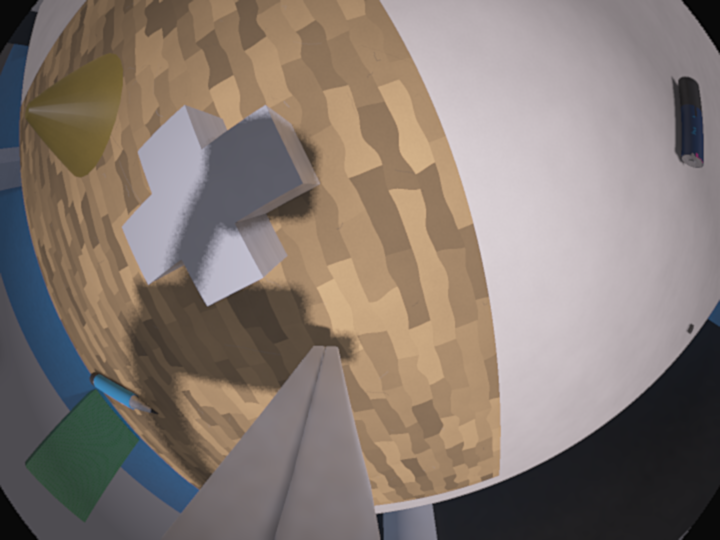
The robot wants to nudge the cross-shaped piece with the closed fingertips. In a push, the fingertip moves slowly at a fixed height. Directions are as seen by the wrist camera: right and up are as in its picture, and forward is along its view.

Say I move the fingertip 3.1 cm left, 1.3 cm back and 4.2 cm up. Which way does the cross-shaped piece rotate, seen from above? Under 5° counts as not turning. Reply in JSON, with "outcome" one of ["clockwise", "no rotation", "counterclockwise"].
{"outcome": "no rotation"}
